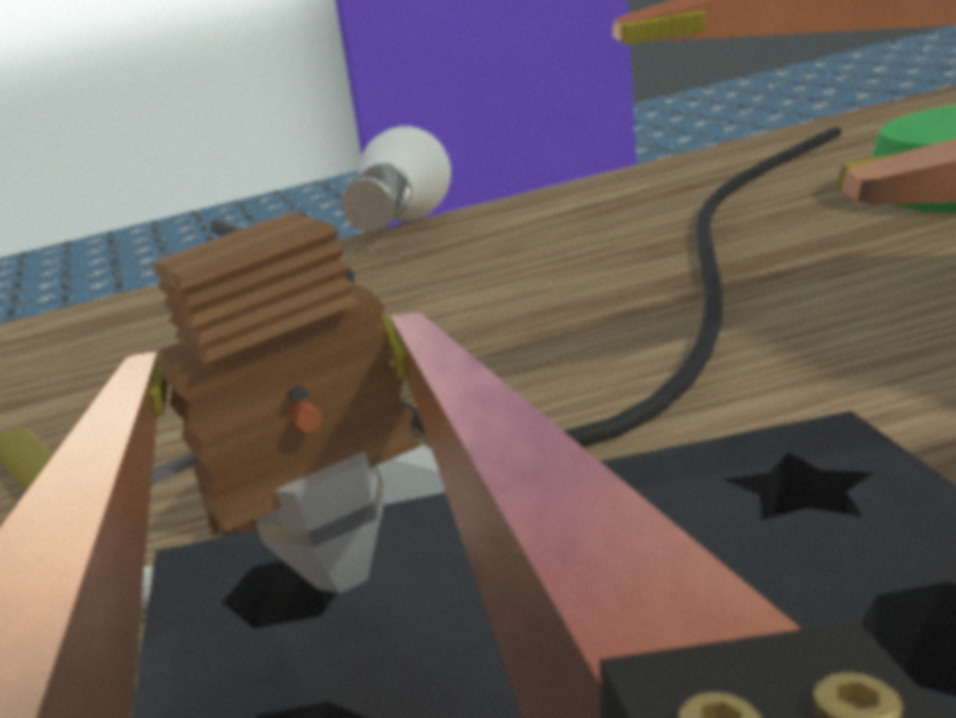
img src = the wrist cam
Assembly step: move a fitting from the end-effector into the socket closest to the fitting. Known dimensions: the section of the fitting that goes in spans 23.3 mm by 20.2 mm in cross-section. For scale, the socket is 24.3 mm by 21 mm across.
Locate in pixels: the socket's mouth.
x=284, y=589

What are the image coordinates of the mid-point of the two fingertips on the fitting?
x=275, y=343

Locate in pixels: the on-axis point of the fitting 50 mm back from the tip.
x=261, y=312

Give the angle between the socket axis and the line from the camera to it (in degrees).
57 deg

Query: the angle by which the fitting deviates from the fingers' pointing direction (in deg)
93 deg

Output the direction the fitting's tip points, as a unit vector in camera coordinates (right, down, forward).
[0.28, 0.89, 0.37]

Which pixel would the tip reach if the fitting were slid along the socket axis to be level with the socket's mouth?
x=350, y=605

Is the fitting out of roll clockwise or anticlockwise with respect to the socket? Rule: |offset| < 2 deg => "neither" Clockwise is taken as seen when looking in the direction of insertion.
Anticlockwise

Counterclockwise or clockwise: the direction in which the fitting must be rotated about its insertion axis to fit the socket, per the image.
clockwise

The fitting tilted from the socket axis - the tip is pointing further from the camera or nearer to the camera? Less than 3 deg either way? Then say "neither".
neither

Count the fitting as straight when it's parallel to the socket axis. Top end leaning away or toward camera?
away

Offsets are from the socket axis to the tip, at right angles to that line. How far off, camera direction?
10 mm too close to the camera.

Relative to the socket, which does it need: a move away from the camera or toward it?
away
